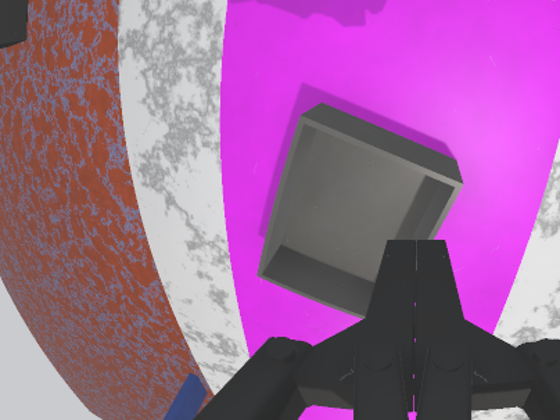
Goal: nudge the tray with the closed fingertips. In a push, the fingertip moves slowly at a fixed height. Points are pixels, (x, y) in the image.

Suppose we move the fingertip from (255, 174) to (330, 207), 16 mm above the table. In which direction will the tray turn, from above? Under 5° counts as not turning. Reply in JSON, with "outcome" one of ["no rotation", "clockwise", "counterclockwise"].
{"outcome": "no rotation"}

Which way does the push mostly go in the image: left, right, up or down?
right
